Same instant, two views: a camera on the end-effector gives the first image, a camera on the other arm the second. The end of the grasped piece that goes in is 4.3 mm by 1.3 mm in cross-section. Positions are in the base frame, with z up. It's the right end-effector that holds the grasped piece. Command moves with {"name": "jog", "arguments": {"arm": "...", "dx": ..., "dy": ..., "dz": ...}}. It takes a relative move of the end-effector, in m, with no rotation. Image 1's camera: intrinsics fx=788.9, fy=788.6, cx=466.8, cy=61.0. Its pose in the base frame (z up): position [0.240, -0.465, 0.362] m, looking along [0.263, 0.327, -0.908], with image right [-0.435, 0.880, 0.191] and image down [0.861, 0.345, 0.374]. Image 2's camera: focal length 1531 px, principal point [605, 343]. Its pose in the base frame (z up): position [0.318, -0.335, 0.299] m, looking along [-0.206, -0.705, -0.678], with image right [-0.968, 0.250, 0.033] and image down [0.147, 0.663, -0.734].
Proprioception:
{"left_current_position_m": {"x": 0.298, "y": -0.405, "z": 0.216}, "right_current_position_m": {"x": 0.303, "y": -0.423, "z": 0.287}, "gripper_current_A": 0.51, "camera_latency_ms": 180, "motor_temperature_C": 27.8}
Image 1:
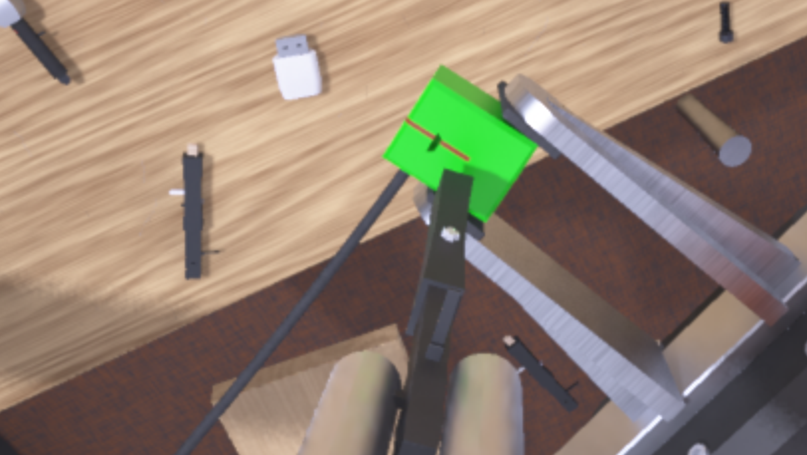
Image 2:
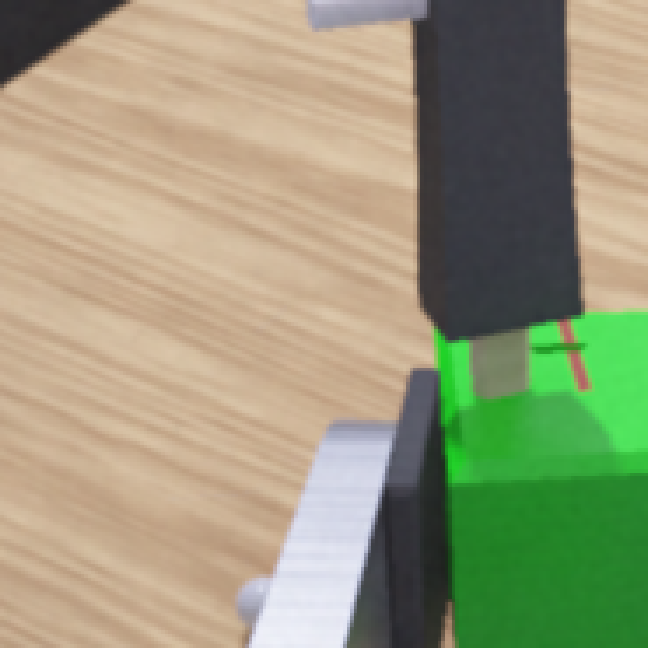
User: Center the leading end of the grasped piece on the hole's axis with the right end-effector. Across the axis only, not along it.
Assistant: {"name": "jog", "arguments": {"arm": "right", "dx": -0.005, "dy": -0.006, "dz": -0.003}}
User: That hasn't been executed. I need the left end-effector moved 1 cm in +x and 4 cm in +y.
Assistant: {"name": "jog", "arguments": {"arm": "left", "dx": 0.010, "dy": 0.040, "dz": 0.000}}
